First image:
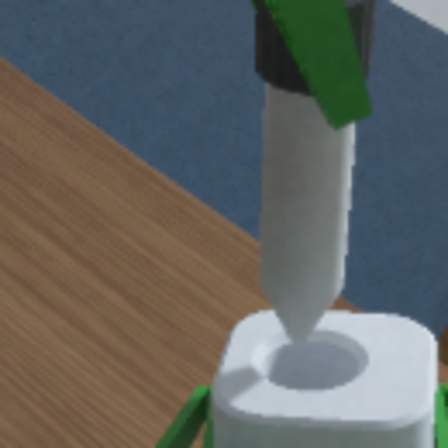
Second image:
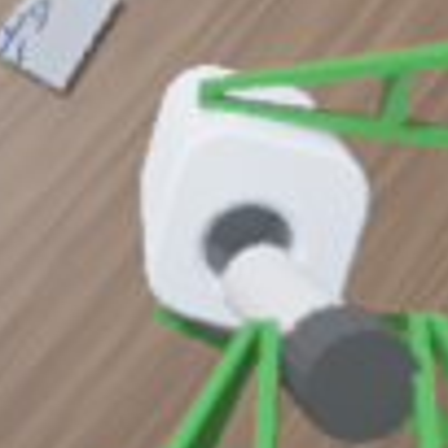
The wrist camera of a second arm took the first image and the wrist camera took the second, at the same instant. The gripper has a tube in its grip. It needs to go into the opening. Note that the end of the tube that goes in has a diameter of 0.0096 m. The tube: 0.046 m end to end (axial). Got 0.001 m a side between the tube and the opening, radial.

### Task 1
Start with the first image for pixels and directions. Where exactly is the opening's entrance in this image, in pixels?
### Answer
[310, 358]

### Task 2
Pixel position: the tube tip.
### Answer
[298, 336]

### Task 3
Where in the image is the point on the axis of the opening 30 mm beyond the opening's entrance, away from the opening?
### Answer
[309, 126]

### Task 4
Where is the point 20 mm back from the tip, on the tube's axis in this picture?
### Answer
[305, 199]

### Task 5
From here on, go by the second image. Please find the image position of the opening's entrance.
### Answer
[251, 251]

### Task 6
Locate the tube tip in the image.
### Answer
[244, 266]

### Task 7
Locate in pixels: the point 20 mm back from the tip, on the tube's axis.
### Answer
[289, 312]

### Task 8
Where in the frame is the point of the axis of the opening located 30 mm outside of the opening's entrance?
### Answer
[275, 326]

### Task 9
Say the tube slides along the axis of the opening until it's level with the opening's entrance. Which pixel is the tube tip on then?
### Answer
[242, 260]

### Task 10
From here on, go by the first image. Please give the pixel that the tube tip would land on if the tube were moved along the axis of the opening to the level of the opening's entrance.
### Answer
[298, 354]

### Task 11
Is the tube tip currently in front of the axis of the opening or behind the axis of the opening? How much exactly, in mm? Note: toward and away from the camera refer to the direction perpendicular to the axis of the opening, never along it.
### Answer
0.8 mm behind

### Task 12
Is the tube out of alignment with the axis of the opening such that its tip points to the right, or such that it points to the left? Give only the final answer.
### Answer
Left

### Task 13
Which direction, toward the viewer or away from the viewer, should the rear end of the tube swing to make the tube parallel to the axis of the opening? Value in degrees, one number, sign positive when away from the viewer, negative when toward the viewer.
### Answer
9
